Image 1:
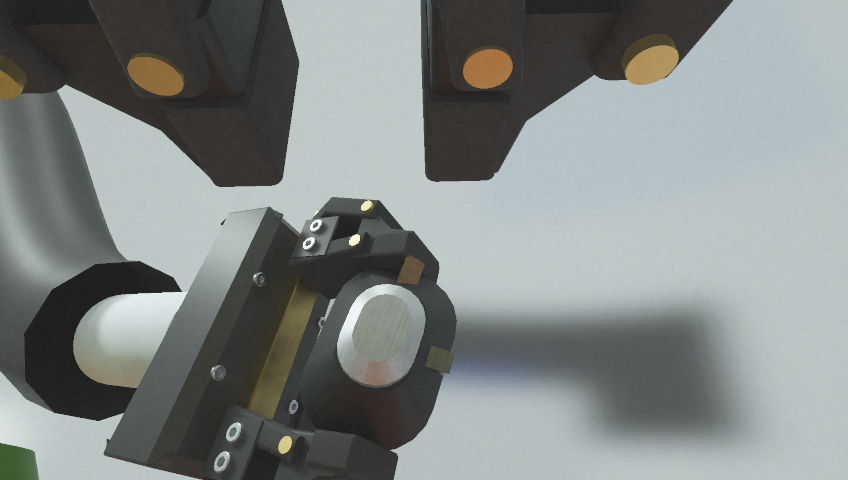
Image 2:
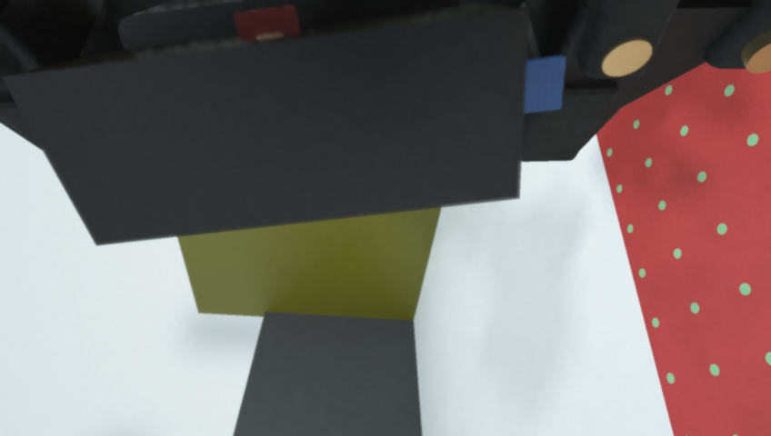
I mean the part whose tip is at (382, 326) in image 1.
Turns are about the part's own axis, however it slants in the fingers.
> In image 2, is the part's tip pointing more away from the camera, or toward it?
away

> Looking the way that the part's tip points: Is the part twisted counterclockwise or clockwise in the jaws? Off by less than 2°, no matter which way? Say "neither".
counterclockwise
